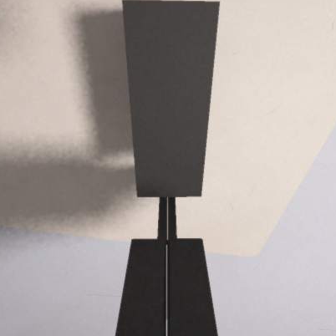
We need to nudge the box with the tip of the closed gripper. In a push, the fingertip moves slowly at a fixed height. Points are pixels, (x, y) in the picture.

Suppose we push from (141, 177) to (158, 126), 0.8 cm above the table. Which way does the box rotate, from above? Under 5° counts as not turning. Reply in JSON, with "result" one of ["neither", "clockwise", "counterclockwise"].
{"result": "neither"}

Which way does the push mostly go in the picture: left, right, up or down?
up
